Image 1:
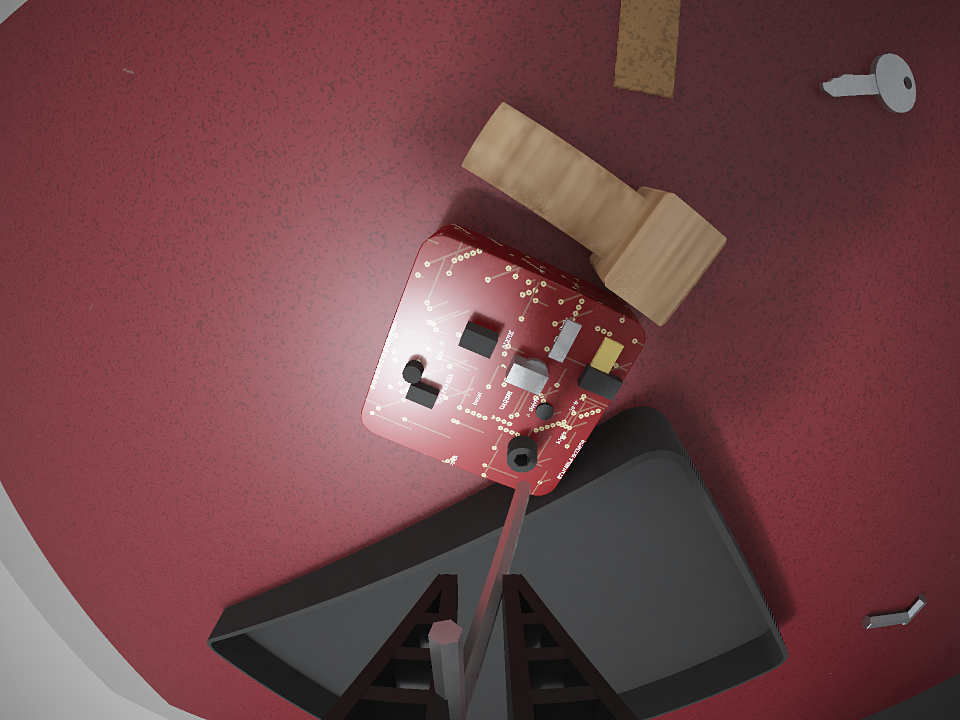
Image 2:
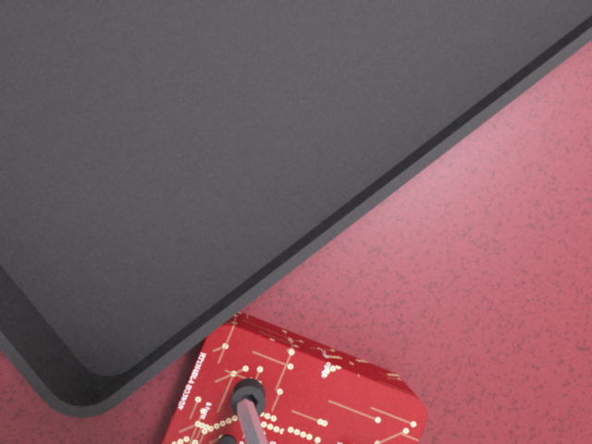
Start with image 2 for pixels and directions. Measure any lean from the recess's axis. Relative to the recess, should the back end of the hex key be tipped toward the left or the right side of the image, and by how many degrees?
Toward the left side, 9 degrees
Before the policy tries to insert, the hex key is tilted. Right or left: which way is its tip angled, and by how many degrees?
Left, 9 degrees
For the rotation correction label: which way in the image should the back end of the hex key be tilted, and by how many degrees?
Left, 9°
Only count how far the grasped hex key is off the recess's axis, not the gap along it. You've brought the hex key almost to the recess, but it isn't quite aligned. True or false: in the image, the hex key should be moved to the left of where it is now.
False
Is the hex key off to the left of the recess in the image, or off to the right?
It's off to the left.
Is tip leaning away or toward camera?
toward
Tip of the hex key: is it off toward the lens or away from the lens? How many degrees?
Toward the lens, 4°
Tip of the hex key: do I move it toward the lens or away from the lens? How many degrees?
Away from the lens, 4°
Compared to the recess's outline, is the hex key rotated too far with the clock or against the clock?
against
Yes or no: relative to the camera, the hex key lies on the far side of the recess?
No
